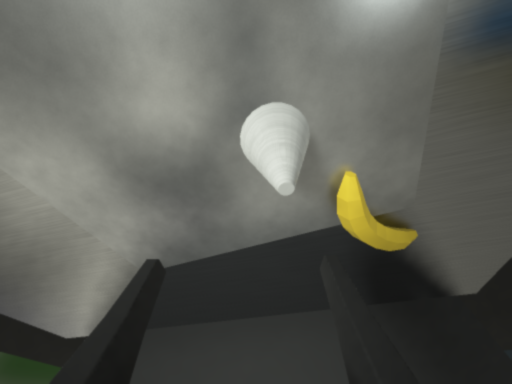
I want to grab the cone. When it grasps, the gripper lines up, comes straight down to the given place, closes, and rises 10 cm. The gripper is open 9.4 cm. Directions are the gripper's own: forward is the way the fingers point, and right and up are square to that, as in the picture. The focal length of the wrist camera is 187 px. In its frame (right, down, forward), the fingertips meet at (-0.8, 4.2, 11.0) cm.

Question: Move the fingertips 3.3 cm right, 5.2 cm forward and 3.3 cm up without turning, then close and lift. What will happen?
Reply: It's held firmly, and lifts cleanly.

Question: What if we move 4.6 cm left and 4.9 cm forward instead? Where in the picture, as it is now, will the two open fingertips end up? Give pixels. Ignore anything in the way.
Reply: (129, 210) and (246, 208)

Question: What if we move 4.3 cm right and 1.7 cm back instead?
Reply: (232, 293) and (415, 290)
